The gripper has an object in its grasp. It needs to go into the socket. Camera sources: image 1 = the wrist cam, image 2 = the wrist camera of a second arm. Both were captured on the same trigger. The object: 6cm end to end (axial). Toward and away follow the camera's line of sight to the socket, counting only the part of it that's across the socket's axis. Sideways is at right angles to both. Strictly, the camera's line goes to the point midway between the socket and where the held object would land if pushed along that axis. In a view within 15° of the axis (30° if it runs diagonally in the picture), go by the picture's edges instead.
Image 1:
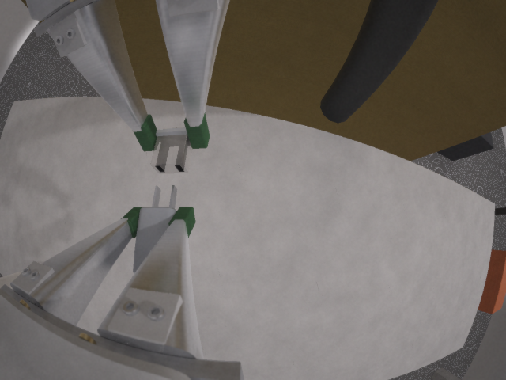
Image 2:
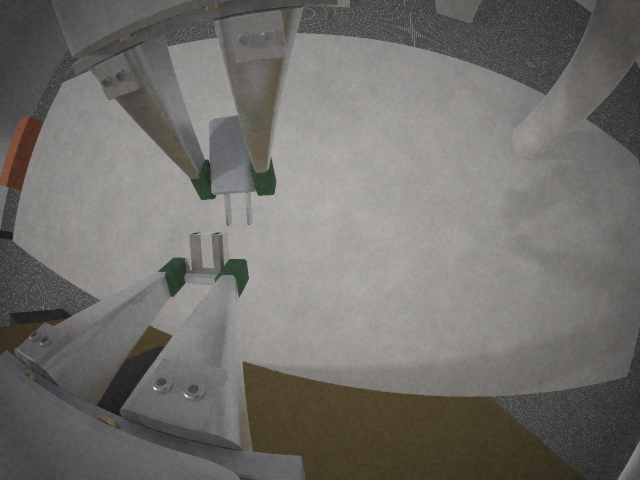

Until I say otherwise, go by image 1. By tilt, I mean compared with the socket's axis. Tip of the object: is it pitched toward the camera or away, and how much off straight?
Away, 5°
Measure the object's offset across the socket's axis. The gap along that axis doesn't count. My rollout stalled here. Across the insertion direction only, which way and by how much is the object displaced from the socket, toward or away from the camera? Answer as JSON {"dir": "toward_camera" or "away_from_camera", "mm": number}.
{"dir": "away_from_camera", "mm": 25.4}
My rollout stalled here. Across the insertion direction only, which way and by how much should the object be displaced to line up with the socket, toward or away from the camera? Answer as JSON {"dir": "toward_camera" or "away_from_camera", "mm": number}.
{"dir": "toward_camera", "mm": 25.4}
